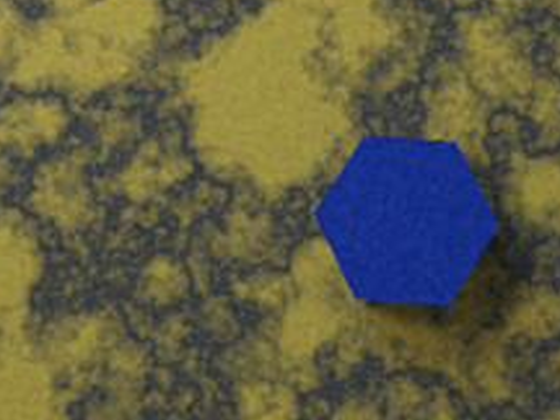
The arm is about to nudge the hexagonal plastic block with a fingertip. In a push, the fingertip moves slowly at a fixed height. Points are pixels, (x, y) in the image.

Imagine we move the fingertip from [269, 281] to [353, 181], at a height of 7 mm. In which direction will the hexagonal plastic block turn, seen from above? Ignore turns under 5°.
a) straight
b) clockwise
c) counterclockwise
b
